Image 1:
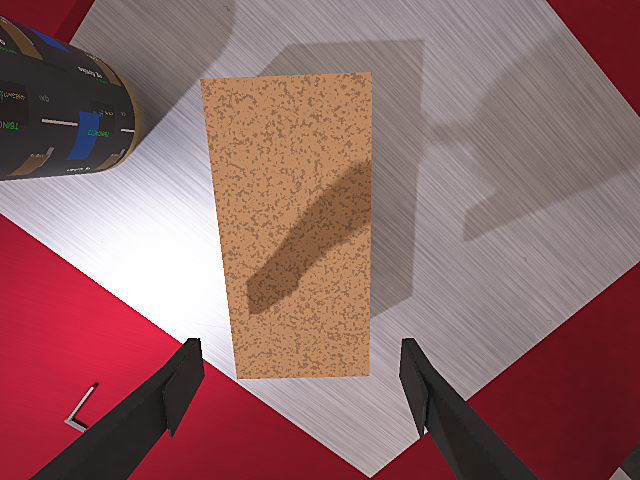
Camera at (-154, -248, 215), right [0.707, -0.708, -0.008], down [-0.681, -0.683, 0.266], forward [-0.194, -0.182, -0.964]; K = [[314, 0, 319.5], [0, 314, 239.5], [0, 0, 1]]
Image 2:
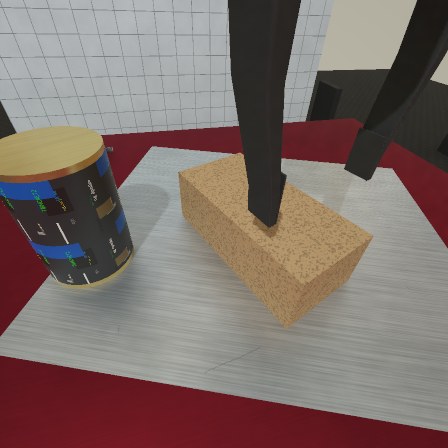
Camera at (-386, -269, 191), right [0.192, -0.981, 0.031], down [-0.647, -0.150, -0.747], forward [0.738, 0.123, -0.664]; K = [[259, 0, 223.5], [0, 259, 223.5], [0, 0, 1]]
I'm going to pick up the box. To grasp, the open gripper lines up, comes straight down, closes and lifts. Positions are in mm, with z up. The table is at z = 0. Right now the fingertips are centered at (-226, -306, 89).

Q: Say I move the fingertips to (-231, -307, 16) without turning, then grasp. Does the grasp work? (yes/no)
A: yes

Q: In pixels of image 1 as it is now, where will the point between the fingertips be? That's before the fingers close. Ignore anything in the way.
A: (304, 297)

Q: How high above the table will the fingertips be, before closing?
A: 16 mm

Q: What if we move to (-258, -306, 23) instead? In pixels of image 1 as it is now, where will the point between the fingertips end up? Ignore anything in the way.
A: (274, 326)

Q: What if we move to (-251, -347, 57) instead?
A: (323, 392)

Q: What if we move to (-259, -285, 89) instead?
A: (221, 373)

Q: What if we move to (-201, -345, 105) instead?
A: (405, 403)

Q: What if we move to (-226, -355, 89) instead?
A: (372, 418)

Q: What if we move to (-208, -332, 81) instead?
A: (366, 358)

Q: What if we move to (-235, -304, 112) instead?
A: (276, 405)

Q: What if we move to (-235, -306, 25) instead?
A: (297, 305)
